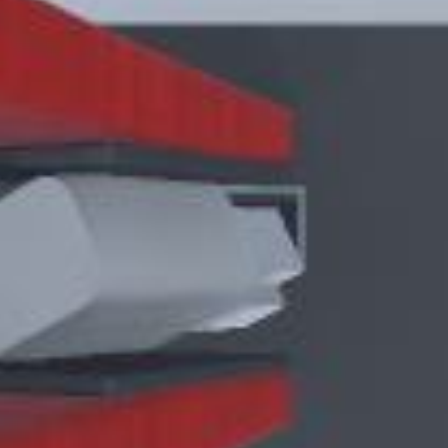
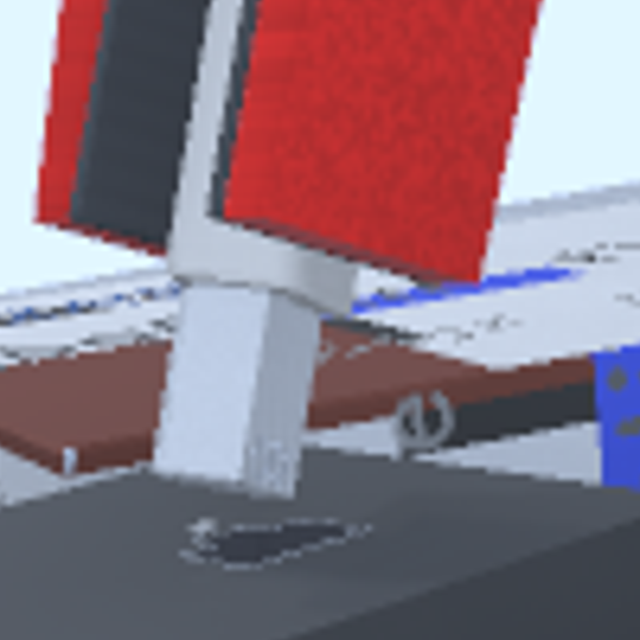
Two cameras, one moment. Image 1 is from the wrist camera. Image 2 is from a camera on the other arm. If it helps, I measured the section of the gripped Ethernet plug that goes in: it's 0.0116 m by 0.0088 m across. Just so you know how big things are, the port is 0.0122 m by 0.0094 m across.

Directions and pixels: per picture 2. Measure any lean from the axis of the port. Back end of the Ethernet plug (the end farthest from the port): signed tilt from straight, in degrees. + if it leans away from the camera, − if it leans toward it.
16.4°
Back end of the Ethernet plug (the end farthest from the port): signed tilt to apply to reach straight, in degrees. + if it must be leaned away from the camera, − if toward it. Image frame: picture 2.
-16.4°
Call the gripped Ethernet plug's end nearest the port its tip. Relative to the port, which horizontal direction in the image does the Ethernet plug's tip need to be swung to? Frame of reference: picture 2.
Right
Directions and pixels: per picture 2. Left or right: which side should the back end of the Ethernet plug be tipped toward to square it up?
Left
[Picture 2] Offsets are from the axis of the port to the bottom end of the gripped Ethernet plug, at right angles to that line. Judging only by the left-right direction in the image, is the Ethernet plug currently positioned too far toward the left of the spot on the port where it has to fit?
Yes
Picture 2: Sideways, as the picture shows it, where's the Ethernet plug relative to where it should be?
Too far left
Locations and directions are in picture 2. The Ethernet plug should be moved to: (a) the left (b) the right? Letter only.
b
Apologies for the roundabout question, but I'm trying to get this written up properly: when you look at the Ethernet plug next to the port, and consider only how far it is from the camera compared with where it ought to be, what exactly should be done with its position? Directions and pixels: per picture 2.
Move it closer to the camera
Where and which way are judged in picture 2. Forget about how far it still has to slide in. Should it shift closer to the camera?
Yes
